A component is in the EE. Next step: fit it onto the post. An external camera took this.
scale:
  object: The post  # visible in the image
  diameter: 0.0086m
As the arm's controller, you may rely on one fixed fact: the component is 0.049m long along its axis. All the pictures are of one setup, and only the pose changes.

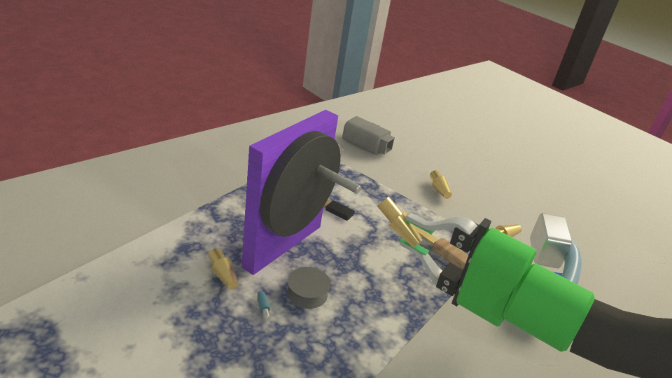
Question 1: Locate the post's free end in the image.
(358, 190)

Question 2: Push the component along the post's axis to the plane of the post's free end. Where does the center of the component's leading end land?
(354, 186)

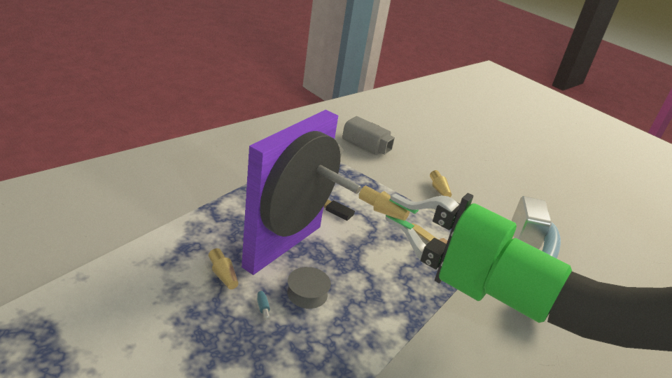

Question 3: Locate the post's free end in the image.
(358, 190)

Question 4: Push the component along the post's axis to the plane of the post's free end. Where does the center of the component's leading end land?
(358, 190)

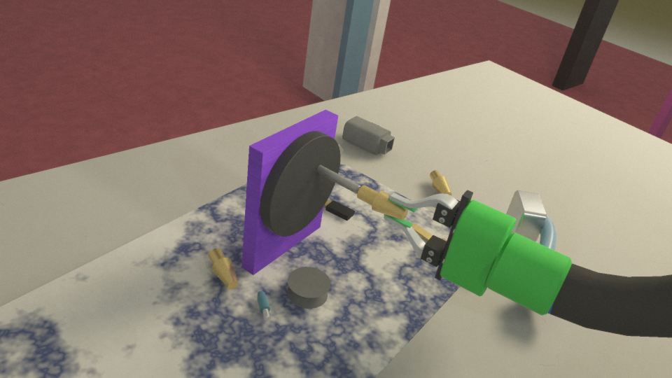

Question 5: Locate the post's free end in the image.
(358, 190)

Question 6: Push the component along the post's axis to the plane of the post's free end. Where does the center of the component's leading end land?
(358, 190)

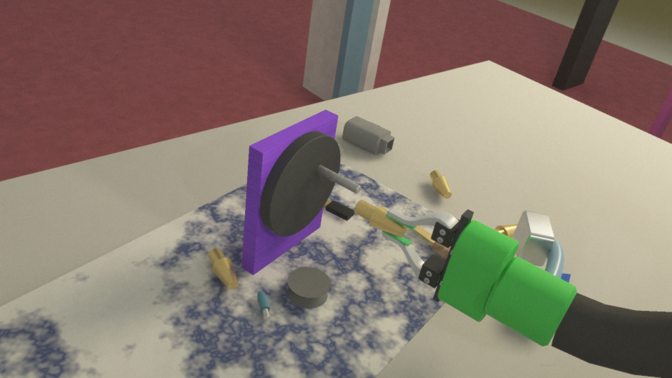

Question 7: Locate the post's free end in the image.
(358, 190)

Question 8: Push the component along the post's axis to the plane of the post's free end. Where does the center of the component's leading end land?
(345, 199)
